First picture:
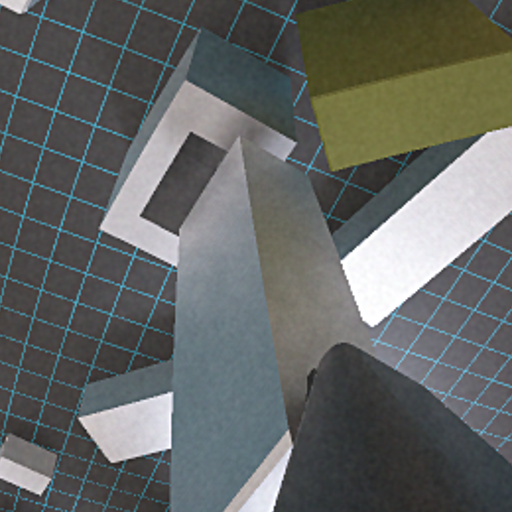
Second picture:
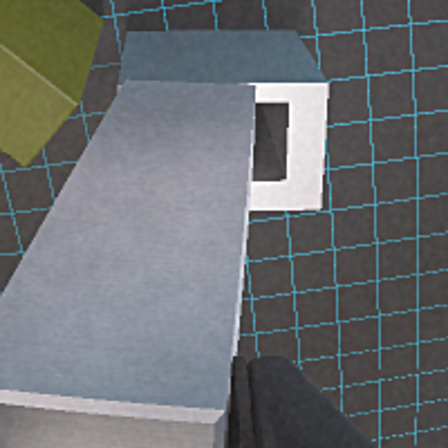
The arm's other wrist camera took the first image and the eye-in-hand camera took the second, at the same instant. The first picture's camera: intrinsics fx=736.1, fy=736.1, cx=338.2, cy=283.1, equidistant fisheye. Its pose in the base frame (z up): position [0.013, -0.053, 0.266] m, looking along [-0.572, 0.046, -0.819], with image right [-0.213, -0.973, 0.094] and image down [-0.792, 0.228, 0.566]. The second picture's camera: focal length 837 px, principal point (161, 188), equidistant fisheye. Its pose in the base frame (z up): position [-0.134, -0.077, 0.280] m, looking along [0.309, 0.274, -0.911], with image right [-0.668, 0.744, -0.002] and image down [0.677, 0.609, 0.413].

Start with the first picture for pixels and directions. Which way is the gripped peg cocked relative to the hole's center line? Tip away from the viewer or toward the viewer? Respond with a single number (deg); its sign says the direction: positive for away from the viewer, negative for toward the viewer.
7
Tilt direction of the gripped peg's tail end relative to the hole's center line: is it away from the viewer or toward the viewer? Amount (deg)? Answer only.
7° toward
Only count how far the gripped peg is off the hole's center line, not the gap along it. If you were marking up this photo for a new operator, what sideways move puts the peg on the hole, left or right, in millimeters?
Left, 13.9 mm
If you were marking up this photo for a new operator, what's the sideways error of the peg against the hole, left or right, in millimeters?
Right, 13.9 mm
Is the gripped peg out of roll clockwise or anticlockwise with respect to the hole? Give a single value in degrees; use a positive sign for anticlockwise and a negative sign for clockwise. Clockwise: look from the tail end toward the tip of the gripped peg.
-1
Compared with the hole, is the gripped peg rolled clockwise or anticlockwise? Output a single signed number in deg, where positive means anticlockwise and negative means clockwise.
-1
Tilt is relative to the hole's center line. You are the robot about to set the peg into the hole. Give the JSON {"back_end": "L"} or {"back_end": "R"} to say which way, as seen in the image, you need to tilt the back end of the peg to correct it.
{"back_end": "L"}
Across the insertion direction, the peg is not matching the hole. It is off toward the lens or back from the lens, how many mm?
Toward the lens, 5.5 mm.
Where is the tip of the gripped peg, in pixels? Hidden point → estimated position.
(242, 200)
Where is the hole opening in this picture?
(197, 192)
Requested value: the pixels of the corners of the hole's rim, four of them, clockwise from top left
(190, 131), (258, 168), (204, 249), (139, 216)
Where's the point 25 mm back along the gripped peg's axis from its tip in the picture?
(247, 235)
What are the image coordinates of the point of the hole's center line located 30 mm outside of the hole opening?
(189, 242)
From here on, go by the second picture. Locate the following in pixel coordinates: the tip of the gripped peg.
(190, 124)
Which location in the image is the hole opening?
(227, 142)
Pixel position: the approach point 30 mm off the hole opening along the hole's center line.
(236, 186)
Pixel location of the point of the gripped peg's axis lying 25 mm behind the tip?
(179, 160)
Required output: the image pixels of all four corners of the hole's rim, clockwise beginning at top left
(166, 103), (289, 101), (286, 180), (168, 182)
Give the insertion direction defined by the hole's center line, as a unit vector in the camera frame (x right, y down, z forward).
[0.00, -0.41, 0.91]
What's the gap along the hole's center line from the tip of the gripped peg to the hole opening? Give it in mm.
12.5 mm
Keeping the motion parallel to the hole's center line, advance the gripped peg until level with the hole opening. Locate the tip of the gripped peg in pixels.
(189, 108)
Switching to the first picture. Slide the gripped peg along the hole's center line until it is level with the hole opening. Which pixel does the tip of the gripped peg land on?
(243, 181)
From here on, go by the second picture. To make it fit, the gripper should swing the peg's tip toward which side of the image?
Left
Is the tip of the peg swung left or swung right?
It's swung right.
